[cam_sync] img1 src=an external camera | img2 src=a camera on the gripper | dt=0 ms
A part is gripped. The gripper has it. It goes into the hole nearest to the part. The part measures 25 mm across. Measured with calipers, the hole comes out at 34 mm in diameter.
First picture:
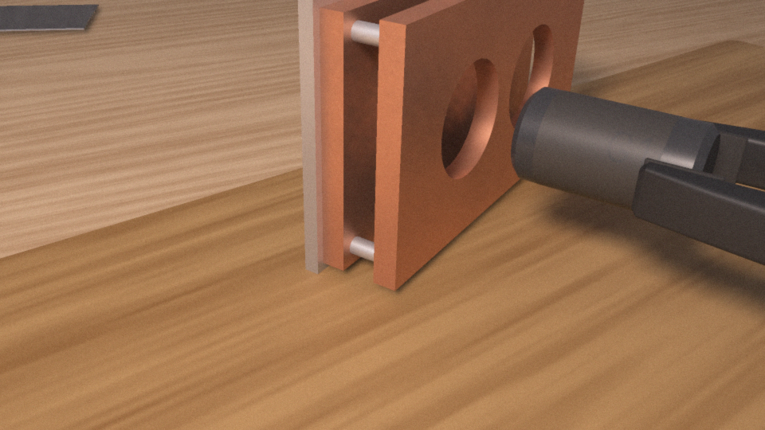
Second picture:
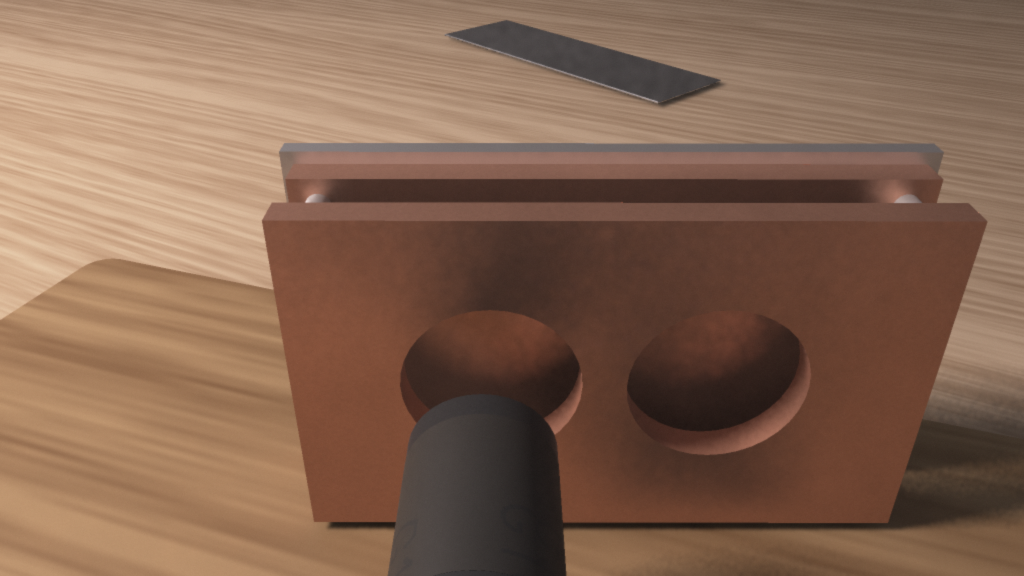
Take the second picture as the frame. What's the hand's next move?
It's lined up and straight, so push it straight in.
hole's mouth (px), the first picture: [471, 119]
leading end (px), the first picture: [527, 131]
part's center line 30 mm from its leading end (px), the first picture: [641, 160]
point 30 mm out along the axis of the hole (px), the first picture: [575, 146]
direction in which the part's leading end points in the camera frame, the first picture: [-0.84, -0.29, 0.46]
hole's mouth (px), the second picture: [491, 386]
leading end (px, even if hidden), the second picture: [483, 444]
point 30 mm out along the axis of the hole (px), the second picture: [486, 506]
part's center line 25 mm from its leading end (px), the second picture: [478, 564]
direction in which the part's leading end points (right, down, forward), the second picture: [0.00, -0.52, 0.85]
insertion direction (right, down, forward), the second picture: [0.00, -0.52, 0.85]
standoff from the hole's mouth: 17 mm
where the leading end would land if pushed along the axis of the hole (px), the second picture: [486, 381]
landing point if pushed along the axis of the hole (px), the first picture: [470, 117]
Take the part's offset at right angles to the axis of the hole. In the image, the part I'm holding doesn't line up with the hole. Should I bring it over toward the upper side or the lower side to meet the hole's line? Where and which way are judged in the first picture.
lower
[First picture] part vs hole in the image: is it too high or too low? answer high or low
high
